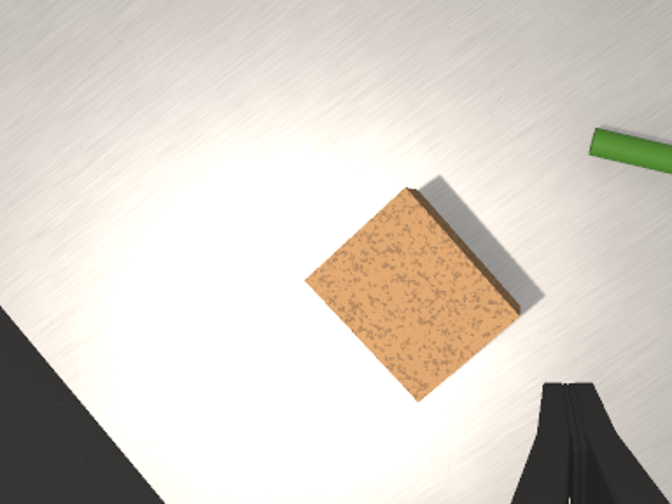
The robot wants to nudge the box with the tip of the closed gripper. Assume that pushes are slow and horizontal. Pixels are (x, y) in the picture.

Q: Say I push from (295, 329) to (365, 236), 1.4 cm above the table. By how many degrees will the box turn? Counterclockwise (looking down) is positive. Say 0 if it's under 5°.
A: -35
